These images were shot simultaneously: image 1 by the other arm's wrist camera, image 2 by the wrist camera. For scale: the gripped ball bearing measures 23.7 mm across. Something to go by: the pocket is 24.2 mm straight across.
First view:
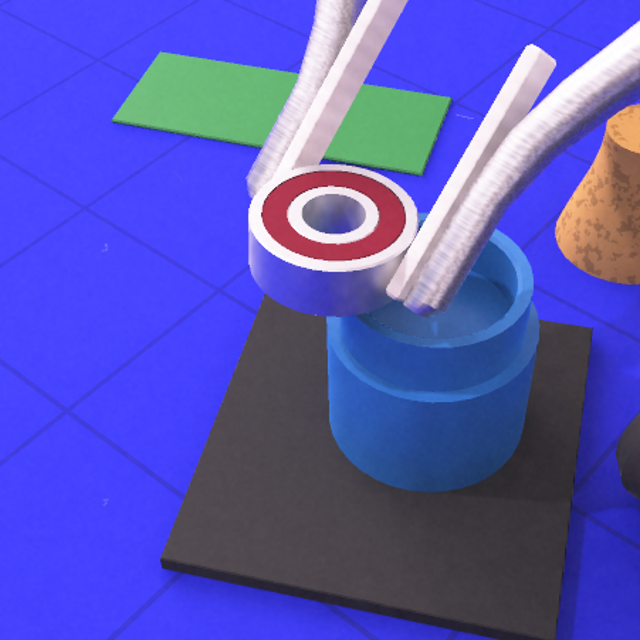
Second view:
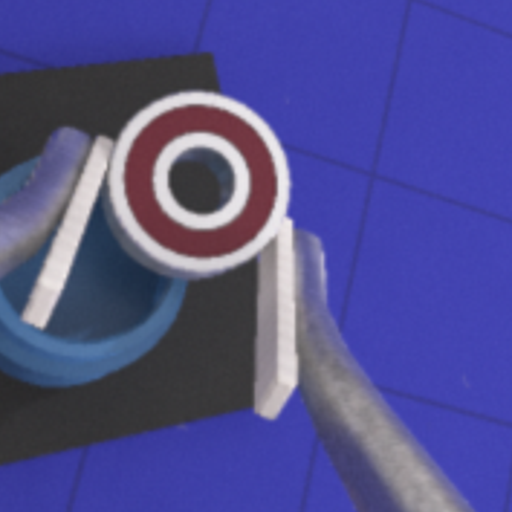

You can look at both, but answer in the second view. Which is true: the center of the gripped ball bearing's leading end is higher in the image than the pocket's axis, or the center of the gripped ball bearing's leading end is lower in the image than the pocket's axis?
higher
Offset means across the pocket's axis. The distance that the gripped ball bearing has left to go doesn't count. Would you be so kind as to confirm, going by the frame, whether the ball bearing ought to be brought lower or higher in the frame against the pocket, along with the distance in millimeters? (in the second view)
Lower, 7.9 mm
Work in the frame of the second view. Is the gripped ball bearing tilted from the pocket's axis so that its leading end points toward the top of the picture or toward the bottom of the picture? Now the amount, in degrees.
4° up
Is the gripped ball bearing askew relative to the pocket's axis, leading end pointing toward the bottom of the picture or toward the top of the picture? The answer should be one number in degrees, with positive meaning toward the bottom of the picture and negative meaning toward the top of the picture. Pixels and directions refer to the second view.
-4
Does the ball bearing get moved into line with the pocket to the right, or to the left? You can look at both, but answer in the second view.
left
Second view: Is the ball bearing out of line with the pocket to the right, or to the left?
right
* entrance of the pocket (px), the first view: (435, 276)
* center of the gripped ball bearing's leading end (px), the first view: (331, 260)
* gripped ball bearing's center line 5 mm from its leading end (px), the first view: (332, 233)
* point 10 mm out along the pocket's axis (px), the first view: (439, 225)
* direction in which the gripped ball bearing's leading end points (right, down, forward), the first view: [-0.02, 0.70, 0.72]
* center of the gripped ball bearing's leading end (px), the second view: (189, 192)
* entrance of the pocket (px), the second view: (84, 250)
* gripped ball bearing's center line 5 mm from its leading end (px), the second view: (196, 185)
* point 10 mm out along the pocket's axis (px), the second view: (95, 236)
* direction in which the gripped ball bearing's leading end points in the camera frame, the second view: [-0.27, 0.15, 0.95]
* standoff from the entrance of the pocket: 4.7 mm
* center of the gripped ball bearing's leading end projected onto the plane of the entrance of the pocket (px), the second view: (181, 200)
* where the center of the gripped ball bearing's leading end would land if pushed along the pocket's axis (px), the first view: (331, 283)
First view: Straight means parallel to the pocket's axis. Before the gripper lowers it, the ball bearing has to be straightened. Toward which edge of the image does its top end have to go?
Left
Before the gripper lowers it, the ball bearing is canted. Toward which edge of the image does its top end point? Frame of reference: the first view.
Right
